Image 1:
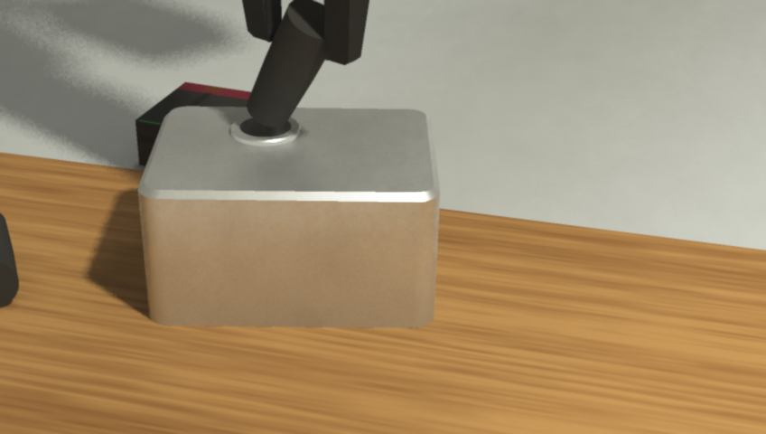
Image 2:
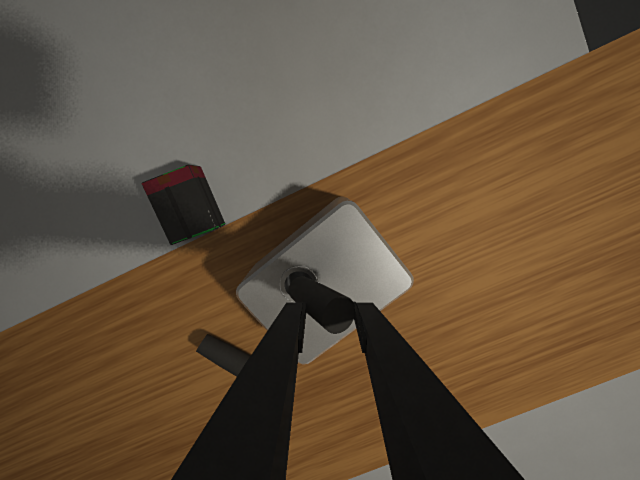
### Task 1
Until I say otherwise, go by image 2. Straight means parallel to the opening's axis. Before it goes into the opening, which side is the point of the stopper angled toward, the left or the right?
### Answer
It's angled toward the left.
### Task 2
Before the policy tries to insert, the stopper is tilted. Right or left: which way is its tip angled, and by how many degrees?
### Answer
Left, 28 degrees
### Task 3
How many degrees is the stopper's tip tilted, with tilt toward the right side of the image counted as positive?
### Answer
-28°
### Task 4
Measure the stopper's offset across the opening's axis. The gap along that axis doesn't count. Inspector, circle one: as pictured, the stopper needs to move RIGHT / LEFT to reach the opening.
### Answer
Left
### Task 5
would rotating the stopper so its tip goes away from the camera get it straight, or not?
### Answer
no
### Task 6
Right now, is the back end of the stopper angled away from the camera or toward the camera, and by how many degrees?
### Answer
Toward the camera, 8 degrees
